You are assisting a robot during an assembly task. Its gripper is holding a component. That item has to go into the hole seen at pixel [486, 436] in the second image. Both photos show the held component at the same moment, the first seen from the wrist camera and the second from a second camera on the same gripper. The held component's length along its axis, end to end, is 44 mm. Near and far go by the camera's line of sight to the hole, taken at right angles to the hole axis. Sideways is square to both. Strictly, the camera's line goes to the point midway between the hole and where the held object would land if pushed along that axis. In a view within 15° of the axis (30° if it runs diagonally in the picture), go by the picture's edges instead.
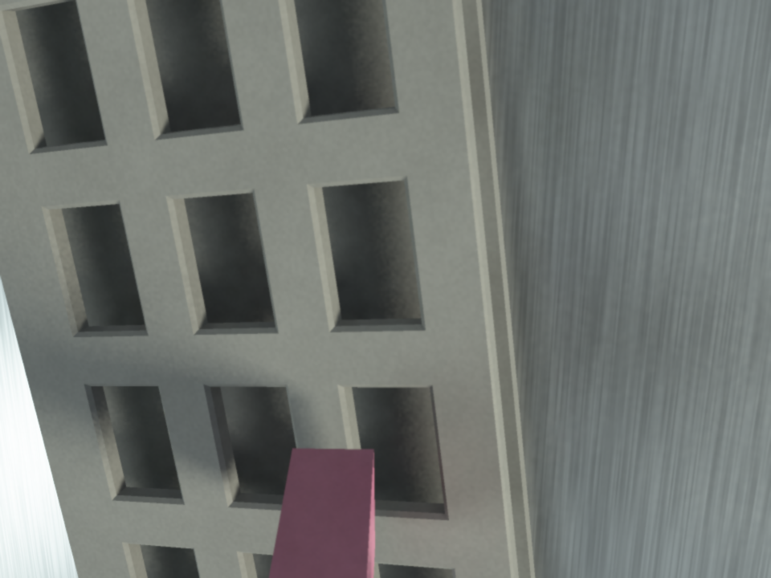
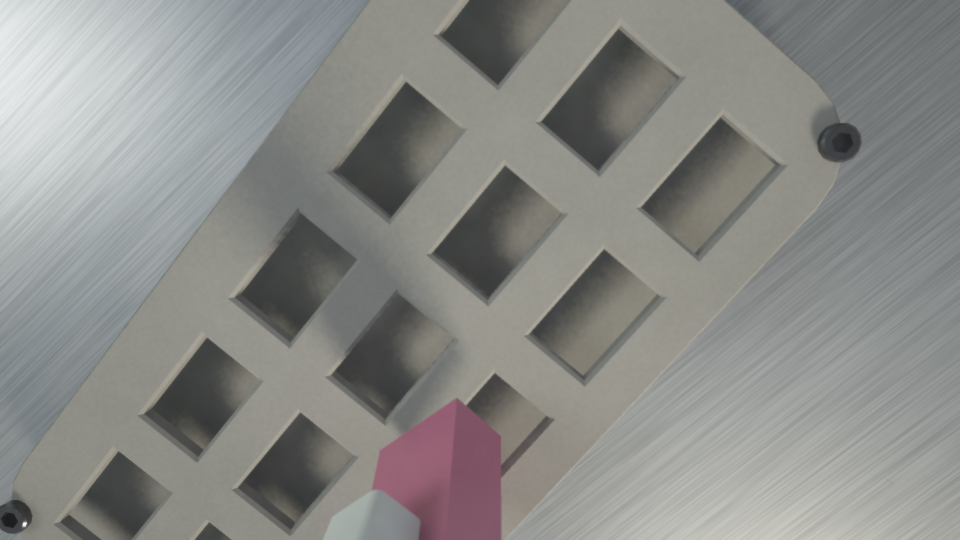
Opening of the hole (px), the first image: (393, 452)
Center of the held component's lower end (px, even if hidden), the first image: (335, 493)
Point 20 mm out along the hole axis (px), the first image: (348, 523)
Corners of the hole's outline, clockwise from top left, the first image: (342, 388), (428, 389), (444, 516), (361, 511)
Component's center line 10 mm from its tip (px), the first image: (330, 544)
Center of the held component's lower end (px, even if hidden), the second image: (440, 439)
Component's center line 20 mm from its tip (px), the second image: (430, 529)
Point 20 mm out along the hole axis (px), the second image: (479, 485)
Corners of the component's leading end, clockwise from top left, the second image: (387, 447), (456, 399), (493, 432), (424, 476)
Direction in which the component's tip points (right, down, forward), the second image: [0.02, -0.49, 0.87]
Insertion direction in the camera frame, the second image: [0.06, -0.16, 0.98]
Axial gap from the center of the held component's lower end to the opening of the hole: 7 mm
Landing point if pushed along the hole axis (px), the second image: (444, 425)
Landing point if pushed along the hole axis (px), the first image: (351, 472)

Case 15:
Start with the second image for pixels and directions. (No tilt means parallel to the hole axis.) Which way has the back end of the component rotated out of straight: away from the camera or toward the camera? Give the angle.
Away from the camera, 19°

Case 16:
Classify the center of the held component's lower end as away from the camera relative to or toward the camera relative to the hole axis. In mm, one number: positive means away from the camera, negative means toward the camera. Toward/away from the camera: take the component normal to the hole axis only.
0

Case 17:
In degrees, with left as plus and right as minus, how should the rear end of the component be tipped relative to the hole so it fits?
+6°

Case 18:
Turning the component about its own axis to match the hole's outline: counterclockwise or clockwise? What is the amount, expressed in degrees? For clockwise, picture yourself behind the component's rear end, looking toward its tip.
Counterclockwise, 10°

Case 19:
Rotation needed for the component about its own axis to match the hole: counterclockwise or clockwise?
Counterclockwise
